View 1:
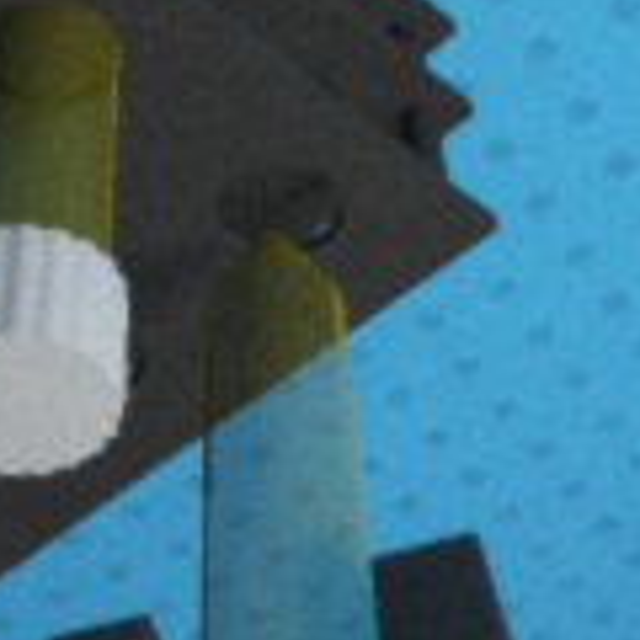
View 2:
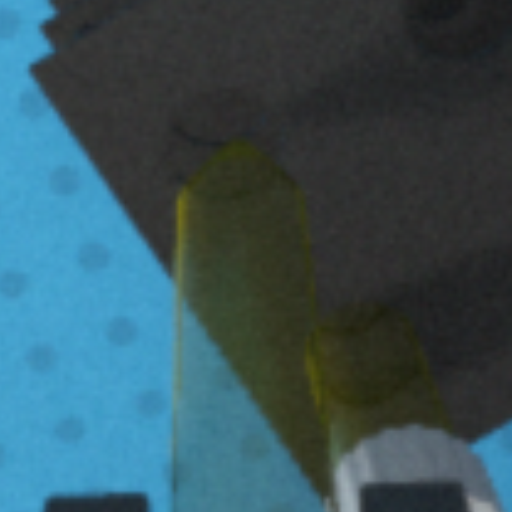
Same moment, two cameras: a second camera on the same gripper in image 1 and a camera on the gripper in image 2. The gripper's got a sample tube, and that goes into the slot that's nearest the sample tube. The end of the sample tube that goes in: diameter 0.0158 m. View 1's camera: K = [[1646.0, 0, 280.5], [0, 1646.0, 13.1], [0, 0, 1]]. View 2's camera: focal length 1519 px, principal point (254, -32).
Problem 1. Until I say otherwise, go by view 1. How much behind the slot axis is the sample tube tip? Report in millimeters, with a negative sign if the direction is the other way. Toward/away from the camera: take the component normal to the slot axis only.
+1
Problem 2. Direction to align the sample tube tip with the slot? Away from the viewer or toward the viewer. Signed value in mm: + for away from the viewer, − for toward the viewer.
-1
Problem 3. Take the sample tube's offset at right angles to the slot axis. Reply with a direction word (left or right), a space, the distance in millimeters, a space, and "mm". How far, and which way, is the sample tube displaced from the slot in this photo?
left 1 mm
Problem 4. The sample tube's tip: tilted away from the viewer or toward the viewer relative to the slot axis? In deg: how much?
13 deg away
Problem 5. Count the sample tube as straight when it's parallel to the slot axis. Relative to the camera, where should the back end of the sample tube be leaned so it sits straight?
Away from the camera
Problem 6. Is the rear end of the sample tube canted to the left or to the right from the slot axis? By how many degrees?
0 deg
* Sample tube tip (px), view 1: (271, 246)
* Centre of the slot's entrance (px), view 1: (279, 211)
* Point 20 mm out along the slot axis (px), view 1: (287, 335)
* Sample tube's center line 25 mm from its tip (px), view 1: (277, 373)
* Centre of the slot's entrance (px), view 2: (225, 144)
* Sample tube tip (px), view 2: (238, 151)
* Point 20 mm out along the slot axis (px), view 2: (234, 198)
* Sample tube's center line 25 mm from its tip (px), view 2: (243, 264)
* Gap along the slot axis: 5 mm
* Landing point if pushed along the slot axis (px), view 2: (236, 139)
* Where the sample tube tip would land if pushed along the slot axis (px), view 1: (269, 218)
